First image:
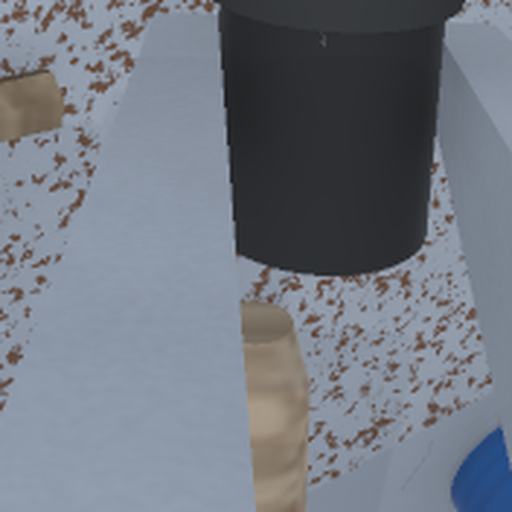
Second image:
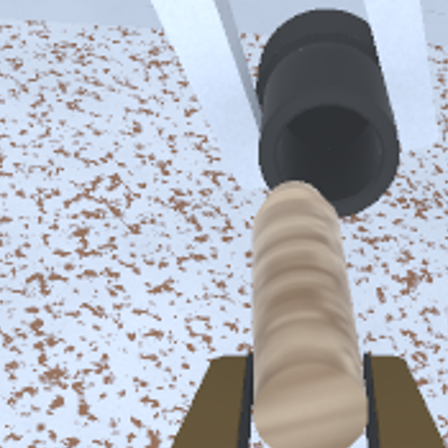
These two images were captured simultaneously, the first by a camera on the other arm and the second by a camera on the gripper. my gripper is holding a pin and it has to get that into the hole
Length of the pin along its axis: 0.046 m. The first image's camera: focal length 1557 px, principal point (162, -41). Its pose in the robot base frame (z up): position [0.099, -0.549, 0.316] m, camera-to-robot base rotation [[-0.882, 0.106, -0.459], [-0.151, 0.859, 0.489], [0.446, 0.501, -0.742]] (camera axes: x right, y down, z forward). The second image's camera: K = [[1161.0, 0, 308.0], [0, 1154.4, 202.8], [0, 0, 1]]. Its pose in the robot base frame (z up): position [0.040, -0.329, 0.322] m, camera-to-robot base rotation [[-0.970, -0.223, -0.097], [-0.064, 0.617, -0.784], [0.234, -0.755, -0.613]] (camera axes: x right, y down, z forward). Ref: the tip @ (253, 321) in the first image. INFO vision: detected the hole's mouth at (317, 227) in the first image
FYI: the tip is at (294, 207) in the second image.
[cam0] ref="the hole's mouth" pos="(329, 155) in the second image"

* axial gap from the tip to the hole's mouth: 10.9 mm
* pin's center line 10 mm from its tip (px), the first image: (251, 411)
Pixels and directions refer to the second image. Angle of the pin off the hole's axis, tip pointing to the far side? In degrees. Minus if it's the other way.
-2
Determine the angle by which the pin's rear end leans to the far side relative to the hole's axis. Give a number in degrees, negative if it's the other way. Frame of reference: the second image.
+2
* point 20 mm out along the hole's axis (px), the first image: (304, 417)
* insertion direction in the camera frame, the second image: [0.00, -0.40, 0.91]
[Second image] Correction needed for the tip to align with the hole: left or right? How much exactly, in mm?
4.7 mm right
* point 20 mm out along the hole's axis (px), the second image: (331, 214)
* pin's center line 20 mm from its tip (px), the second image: (300, 282)
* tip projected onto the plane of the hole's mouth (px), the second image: (295, 175)
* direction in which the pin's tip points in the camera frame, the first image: [-0.01, -0.95, -0.33]
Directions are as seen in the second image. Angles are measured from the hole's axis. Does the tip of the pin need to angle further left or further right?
Further right
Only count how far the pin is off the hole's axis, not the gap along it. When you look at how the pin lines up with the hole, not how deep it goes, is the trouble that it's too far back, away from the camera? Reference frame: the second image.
Yes
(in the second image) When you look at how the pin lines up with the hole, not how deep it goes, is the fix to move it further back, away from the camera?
No
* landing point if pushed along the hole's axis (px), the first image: (258, 216)
